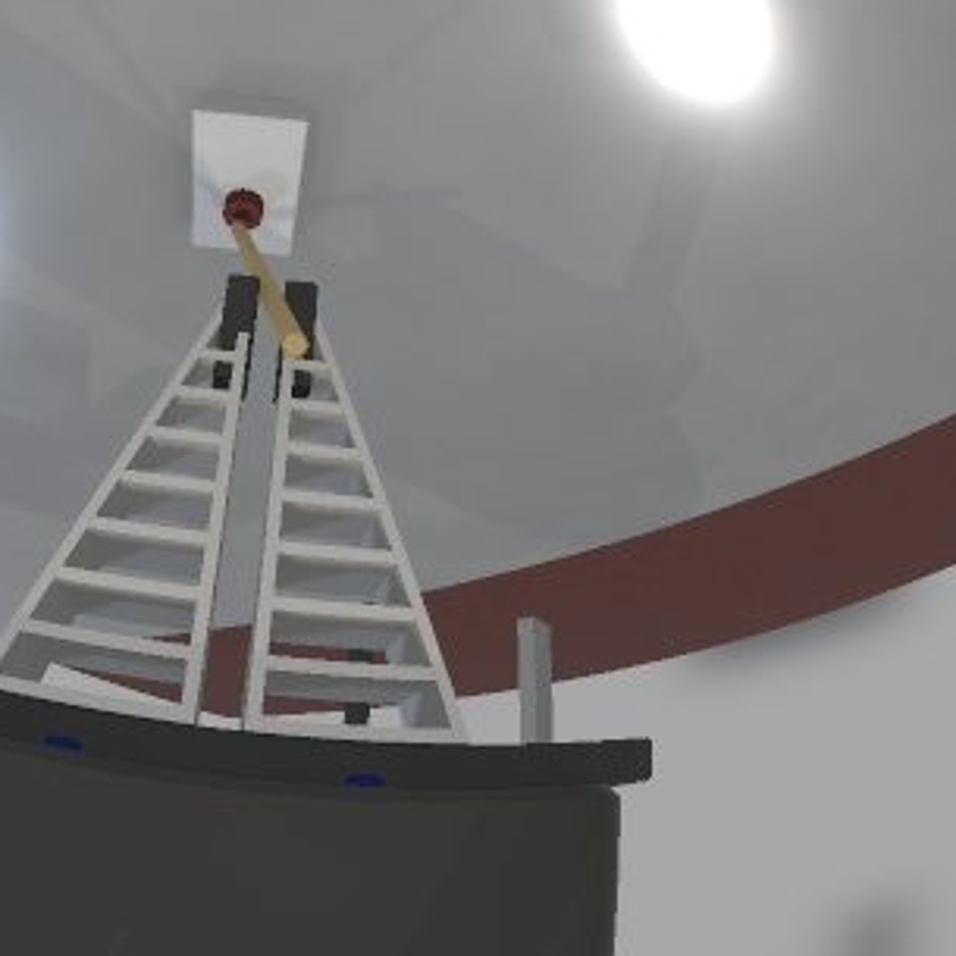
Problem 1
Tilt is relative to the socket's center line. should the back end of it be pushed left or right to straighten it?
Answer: left
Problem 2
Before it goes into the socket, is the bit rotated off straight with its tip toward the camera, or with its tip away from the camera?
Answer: It's rotated with its tip away from the camera.
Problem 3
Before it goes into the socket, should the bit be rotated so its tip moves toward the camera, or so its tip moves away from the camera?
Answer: It should be rotated so its tip moves toward the camera.
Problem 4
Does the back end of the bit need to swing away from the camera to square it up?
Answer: Yes
